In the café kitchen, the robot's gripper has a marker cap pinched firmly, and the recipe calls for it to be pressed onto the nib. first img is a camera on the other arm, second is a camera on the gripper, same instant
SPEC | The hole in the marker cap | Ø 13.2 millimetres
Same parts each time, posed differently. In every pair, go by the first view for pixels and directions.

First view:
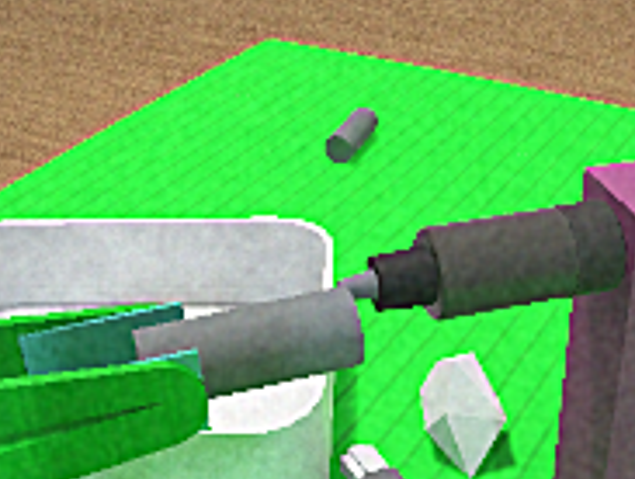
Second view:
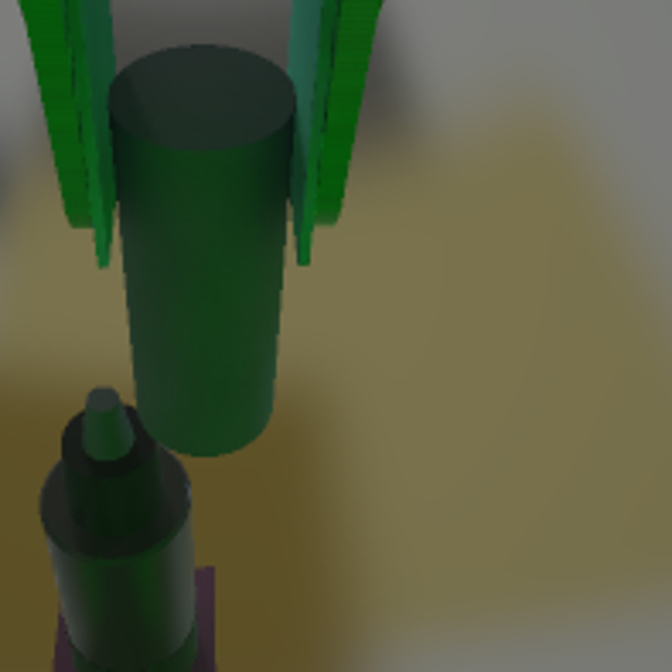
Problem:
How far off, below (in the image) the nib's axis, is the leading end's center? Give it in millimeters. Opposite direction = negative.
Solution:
7.2
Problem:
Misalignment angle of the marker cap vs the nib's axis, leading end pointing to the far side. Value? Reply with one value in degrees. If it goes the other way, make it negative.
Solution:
-1
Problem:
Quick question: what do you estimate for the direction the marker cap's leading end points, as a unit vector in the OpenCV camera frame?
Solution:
[0.92, -0.20, 0.35]
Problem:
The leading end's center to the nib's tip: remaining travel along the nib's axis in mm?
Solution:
0.4 mm

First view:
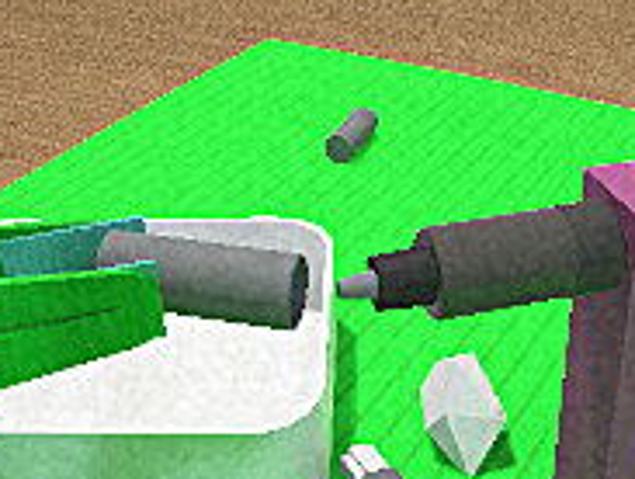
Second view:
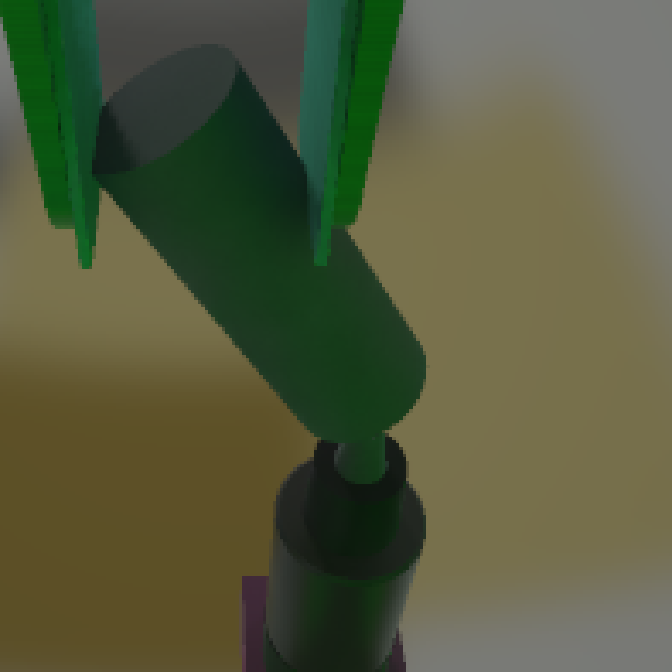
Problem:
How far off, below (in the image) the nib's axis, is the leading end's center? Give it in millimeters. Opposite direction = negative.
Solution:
-0.9
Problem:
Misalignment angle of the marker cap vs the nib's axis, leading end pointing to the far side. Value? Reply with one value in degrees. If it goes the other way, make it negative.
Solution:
-26
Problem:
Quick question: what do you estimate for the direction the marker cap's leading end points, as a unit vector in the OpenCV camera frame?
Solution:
[0.99, 0.13, -0.06]
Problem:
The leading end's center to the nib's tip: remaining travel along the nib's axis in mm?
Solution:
7.7 mm

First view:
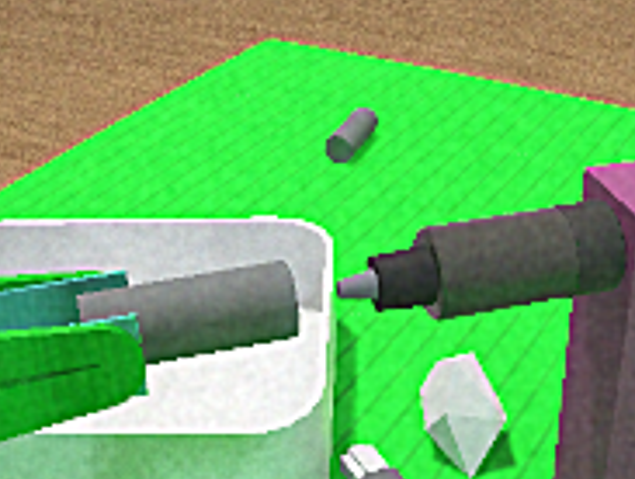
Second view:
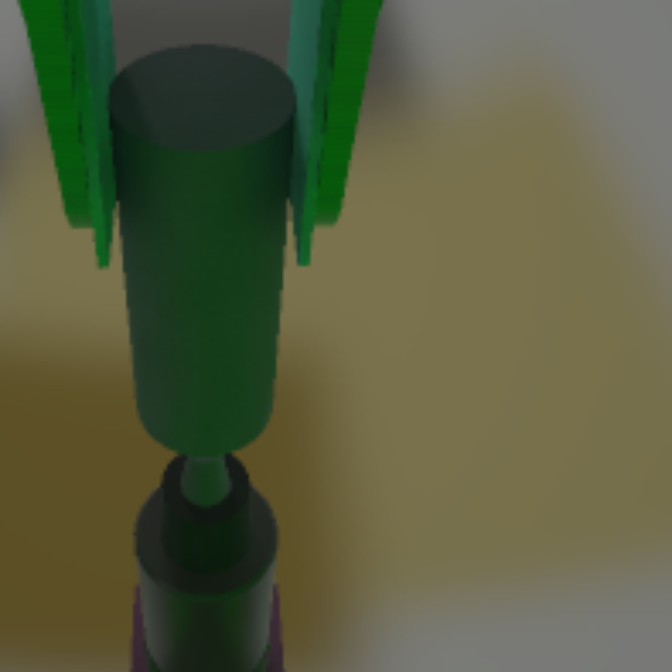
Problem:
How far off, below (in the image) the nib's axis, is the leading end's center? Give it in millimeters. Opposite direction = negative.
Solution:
0.0
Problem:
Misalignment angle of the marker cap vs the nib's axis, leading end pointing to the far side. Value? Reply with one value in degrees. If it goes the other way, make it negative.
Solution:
0
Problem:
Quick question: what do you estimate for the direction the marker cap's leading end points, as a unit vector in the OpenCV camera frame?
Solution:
[0.92, -0.17, 0.36]
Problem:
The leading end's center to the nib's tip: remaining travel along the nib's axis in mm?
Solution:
9.8 mm

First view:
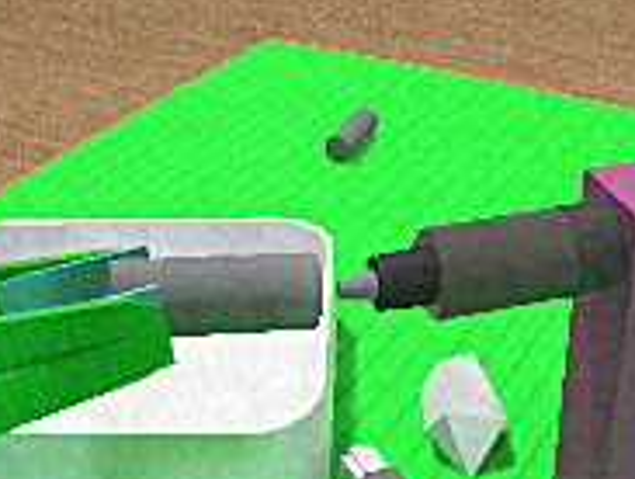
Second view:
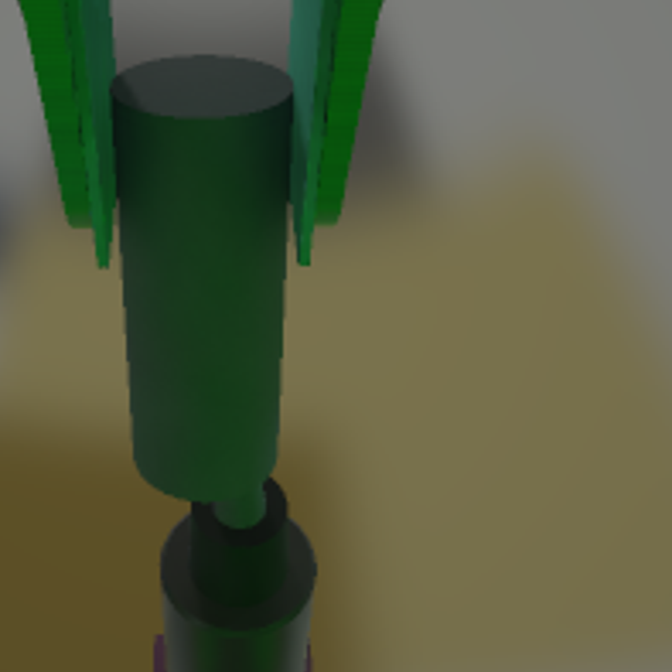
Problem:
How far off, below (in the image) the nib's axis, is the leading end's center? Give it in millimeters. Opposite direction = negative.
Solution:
-0.8
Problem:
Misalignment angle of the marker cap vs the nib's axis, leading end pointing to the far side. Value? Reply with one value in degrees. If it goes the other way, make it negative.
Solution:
4
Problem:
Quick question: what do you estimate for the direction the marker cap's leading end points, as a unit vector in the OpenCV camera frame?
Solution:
[0.90, -0.05, 0.43]
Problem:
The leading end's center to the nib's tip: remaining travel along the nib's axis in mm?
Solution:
4.2 mm

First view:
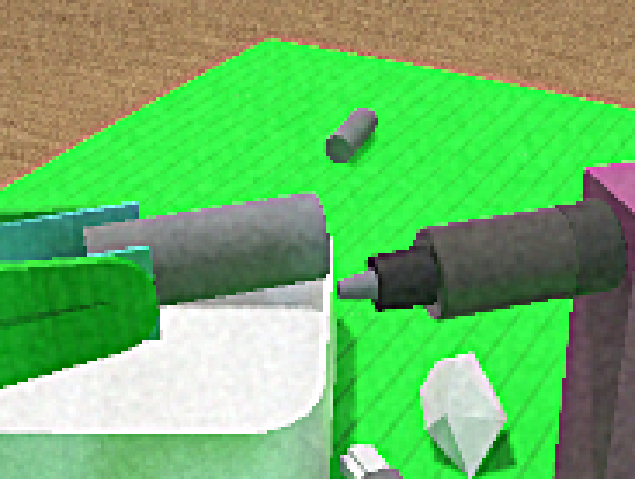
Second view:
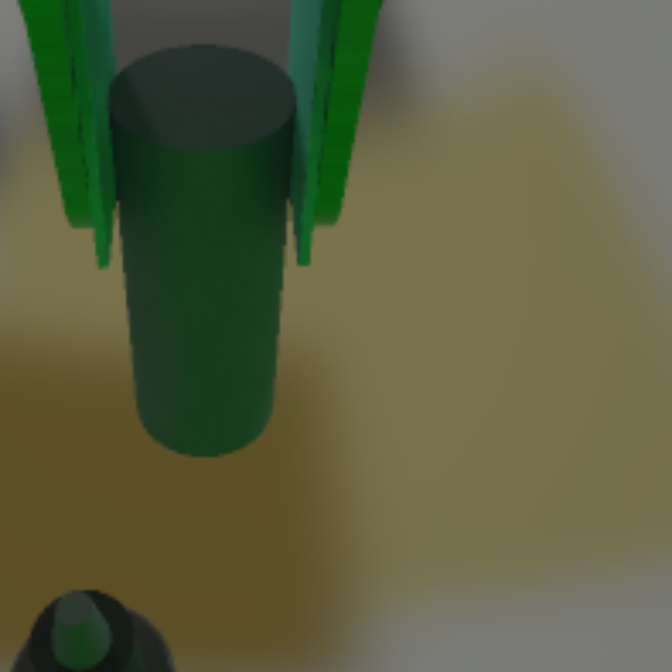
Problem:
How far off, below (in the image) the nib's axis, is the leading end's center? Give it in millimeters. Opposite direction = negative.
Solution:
-10.9
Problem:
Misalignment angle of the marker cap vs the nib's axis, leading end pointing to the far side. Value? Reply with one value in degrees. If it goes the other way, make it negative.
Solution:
0
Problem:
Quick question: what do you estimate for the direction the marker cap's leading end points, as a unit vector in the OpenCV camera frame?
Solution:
[0.92, -0.17, 0.36]
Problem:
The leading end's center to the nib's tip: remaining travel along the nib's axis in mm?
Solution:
6.8 mm
